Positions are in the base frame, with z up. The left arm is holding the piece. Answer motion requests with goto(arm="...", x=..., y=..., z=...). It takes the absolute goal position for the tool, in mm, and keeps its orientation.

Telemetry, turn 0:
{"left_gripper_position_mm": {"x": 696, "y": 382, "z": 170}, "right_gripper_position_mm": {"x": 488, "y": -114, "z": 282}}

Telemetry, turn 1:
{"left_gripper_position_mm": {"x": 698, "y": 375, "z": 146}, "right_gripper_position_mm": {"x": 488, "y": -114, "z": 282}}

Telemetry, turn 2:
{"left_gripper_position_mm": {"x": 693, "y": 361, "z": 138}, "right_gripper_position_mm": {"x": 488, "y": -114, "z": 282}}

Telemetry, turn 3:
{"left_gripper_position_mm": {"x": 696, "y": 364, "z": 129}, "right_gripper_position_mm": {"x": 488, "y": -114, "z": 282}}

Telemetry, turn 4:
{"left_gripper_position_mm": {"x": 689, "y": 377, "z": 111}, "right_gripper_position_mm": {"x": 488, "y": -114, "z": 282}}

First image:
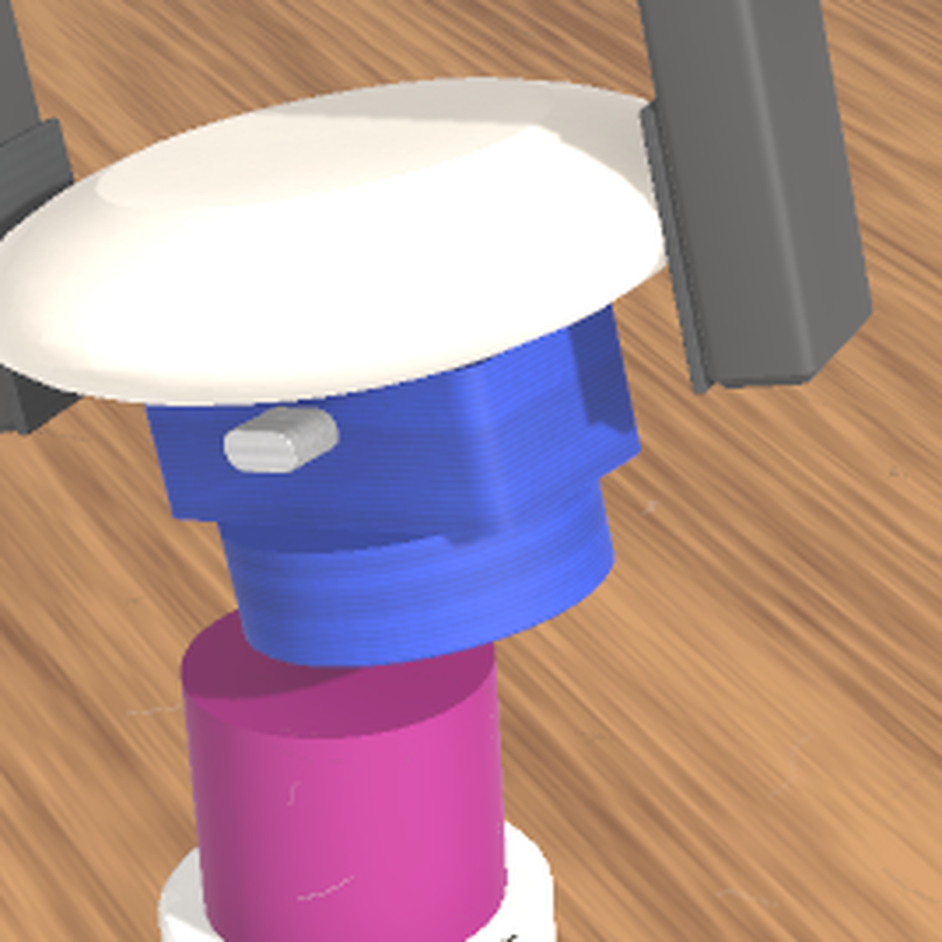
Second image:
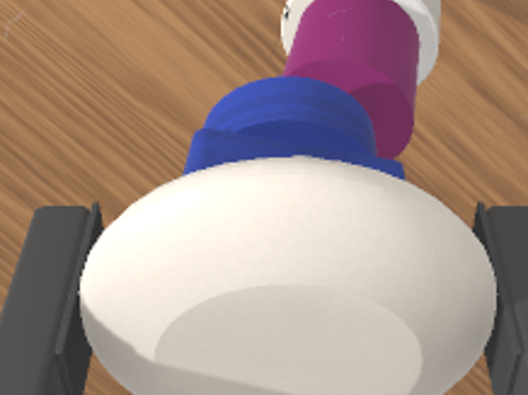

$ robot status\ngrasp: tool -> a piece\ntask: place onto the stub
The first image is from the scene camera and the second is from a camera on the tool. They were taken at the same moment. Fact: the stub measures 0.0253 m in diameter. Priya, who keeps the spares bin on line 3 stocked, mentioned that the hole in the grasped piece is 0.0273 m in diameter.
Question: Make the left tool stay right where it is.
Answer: goto(arm="left", x=689, y=377, z=111)
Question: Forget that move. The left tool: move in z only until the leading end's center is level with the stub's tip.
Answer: goto(arm="left", x=689, y=377, z=103)
